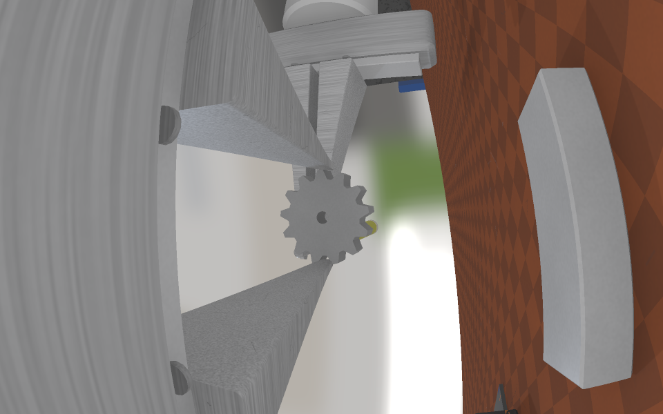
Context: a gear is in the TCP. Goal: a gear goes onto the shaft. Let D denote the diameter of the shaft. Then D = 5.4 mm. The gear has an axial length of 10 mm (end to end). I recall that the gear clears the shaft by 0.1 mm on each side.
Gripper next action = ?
Move the gear 13.2 mm toward the bottom of the picture and 24.1 mm further from the camera. Then slide it straight on.

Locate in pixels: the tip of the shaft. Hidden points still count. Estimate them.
(298, 252)

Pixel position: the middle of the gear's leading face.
(330, 216)

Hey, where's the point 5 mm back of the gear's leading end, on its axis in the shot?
(326, 217)

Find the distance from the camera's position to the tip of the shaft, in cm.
17.6 cm

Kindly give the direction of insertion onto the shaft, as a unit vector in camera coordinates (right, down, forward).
[0.34, -0.02, 0.94]

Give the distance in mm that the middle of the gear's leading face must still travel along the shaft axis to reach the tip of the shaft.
5.1 mm

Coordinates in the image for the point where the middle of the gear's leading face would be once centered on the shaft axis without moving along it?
(293, 254)

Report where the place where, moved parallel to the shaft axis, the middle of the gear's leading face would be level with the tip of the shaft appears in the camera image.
(334, 215)

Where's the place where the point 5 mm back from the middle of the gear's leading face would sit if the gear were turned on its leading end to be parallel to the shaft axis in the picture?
(326, 217)
